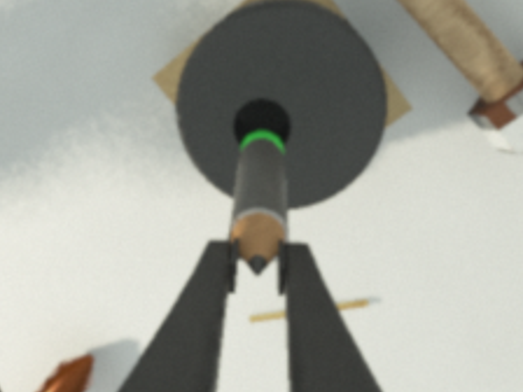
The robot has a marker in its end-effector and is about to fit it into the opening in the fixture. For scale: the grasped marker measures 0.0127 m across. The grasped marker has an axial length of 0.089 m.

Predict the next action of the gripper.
It's lined up and straight, so slide it straight in.
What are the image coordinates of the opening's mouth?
(261, 127)
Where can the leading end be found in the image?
(261, 151)
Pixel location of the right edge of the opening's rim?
(291, 127)
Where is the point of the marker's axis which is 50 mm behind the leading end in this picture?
(259, 205)
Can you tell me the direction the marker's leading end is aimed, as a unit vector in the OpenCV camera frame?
[0.06, -0.32, 0.95]
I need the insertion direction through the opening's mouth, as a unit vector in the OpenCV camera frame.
[0.08, -0.32, 0.94]
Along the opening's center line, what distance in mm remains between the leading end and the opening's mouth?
Unclear from nearly end-on: about 14 to 39 mm. A side view would help.
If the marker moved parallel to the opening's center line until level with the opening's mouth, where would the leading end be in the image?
(264, 132)
